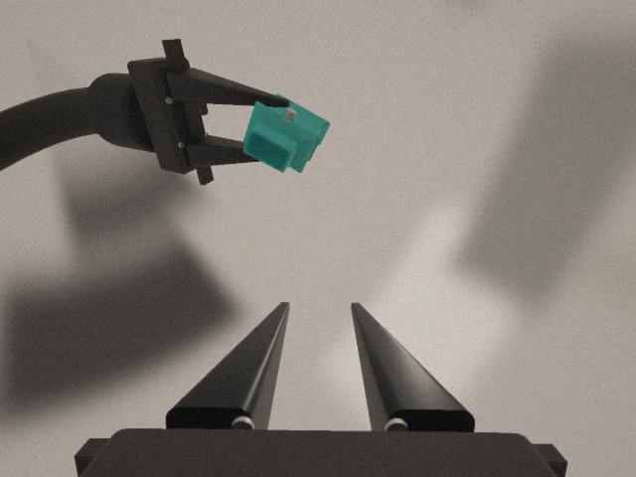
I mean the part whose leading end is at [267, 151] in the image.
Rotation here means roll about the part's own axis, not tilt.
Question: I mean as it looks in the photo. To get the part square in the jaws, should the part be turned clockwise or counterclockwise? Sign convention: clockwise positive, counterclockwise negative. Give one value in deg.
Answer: -28
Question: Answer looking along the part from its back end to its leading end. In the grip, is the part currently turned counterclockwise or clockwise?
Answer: Counterclockwise
